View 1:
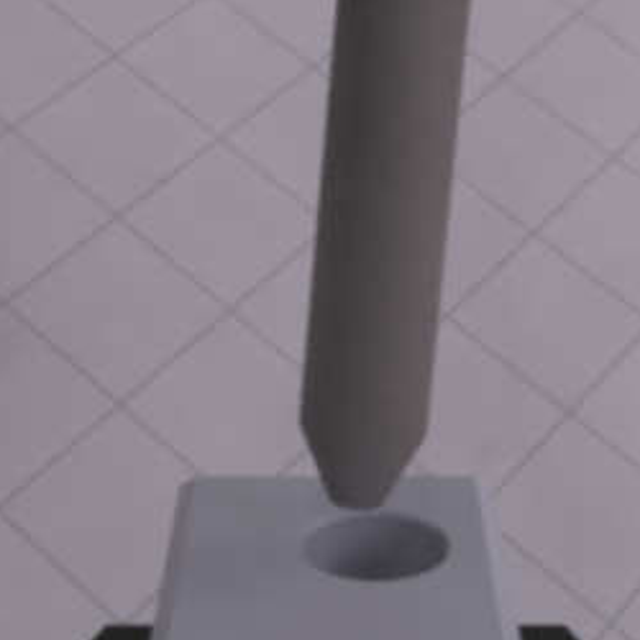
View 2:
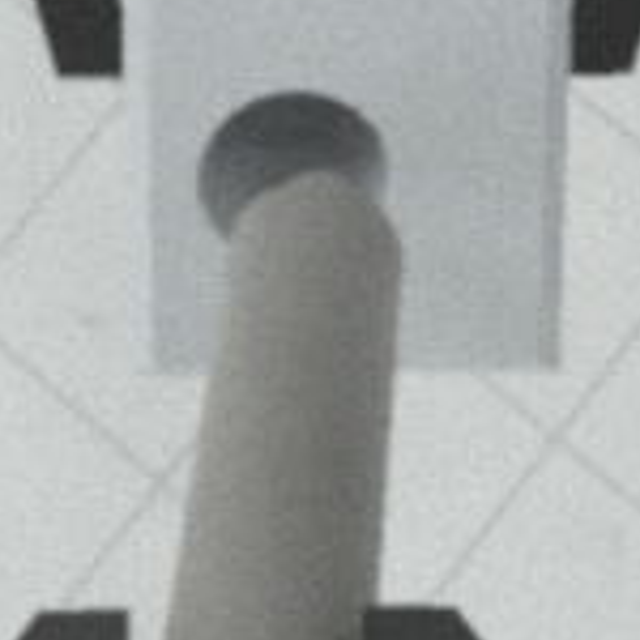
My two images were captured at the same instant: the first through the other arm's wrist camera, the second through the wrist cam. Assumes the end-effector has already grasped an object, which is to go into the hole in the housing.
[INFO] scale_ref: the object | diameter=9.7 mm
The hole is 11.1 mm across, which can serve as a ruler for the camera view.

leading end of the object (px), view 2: (322, 201)
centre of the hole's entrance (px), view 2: (296, 180)
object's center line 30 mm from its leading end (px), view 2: (283, 527)
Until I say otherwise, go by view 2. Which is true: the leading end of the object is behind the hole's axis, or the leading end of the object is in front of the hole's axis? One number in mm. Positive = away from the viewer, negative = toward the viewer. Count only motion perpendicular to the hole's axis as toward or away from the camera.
-1
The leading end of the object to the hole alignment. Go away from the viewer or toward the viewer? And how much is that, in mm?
away, 1 mm
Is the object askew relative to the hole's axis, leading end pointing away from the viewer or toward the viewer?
toward
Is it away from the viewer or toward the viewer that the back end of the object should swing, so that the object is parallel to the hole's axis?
toward
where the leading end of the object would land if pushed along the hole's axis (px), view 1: (355, 548)
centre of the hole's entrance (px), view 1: (374, 544)
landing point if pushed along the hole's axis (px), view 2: (320, 170)
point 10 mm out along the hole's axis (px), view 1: (375, 421)
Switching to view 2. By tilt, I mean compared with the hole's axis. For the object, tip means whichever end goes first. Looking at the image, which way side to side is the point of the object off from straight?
Right
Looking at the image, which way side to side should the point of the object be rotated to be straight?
Left
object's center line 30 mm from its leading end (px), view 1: (393, 109)
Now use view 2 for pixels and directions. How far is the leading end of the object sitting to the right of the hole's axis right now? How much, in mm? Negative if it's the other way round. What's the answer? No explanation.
1
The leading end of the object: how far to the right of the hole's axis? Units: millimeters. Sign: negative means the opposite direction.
1
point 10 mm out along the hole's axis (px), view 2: (299, 262)
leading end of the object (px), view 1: (356, 500)
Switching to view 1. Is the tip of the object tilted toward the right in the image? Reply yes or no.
no
